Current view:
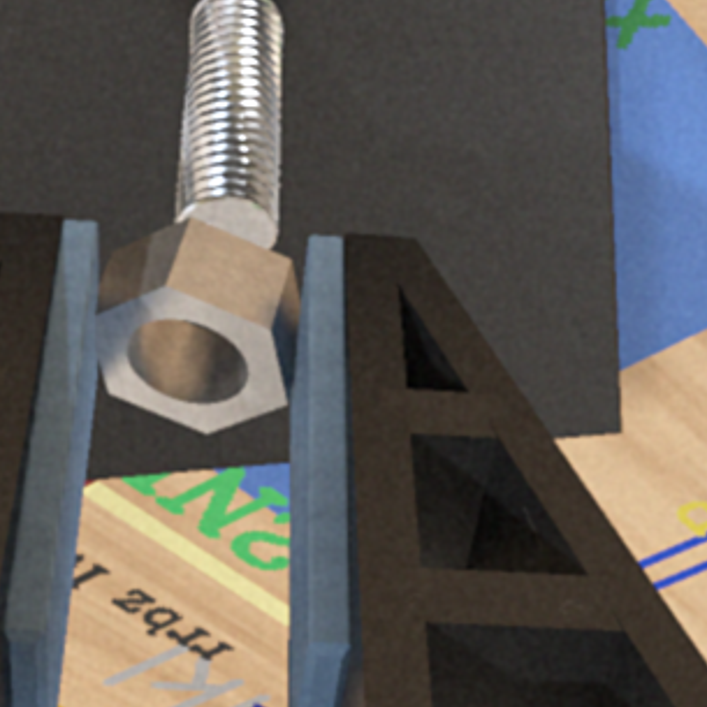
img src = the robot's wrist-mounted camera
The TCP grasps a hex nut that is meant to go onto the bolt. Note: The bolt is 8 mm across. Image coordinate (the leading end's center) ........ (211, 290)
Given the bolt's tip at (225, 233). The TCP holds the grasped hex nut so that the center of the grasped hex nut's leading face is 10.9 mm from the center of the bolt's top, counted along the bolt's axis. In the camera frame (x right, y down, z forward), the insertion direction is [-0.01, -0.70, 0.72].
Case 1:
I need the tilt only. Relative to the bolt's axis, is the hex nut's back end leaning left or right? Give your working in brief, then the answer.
Leading end at (211, 290)
10 mm back along its center line: (174, 398)
If it were straight, that would be at (205, 402)
The difference has a component of 30.3 px left
At about 15.19 px/mm, that's 30.3 / 15.19 = 2.0 mm
Its back end leans asin(2.0 / 10) = 12° that way, so its leading end points right
Final answer: left

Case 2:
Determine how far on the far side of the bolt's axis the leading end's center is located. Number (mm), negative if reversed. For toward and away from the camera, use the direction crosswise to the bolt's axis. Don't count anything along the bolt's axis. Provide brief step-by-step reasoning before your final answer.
Leading end at (211, 290), bolt at (225, 233)
Gap along the axis ≈ 10.9 mm
Pushed straight on, it lands at (217, 181)
Its miss has a component of 51.4 px towards the camera
Scale that way ≈ 9.34 px/mm
Offset = 51.4 / 9.34 = 5.5 mm
Final answer: -5.5

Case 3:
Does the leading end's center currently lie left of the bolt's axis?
yes

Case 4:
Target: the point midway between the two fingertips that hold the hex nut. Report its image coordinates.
(199, 305)

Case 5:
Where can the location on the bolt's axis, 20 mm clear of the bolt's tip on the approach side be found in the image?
(214, 443)

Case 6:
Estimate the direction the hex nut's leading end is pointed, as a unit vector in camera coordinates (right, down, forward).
[0.19, -0.67, 0.72]
